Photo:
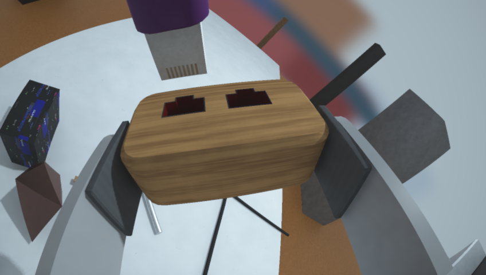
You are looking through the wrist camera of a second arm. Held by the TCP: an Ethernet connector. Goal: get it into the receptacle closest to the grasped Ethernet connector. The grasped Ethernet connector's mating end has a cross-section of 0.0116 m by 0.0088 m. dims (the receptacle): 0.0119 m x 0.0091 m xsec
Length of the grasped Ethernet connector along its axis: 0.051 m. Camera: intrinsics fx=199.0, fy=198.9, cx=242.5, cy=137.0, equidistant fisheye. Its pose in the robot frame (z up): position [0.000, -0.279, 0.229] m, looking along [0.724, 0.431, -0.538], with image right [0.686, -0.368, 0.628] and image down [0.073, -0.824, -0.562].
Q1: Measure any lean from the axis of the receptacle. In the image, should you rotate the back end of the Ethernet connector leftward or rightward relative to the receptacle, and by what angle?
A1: Rightward, 4°
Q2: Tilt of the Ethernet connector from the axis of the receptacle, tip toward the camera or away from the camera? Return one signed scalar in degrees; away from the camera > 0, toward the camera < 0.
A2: 17
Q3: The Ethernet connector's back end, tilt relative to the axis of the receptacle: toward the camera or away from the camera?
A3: Toward
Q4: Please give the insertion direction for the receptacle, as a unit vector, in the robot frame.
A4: [0.56, -0.29, -0.78]
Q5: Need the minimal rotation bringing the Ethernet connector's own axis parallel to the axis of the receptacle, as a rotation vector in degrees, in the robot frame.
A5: [-13, 5, -11]
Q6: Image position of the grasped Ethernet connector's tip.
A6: (184, 68)
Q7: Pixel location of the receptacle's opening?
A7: (183, 106)
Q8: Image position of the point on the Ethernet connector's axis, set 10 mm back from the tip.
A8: (176, 37)
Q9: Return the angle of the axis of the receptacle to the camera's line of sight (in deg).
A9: 57
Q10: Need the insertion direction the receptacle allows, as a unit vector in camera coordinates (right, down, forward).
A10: [0.00, 0.72, 0.70]
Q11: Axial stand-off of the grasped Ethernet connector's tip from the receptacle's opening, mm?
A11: 12 mm
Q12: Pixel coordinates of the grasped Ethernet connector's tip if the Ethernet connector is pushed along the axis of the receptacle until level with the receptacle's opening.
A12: (191, 105)
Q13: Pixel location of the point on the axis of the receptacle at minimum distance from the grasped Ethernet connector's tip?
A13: (176, 70)
